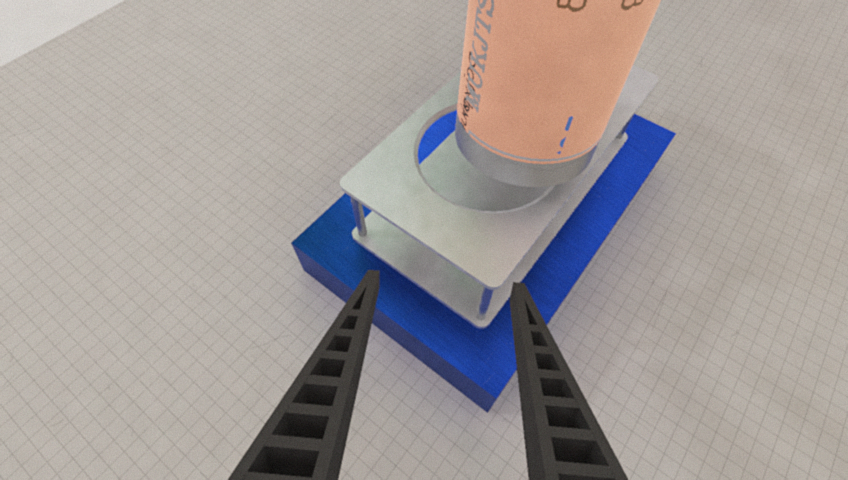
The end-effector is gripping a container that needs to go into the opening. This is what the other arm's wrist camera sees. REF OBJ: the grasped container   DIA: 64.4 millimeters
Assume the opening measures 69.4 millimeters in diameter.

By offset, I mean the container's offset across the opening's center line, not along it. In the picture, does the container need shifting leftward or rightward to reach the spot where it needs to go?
It needs shifting leftward.

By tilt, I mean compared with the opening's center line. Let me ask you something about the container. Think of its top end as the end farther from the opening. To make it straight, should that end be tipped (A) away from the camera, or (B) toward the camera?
B
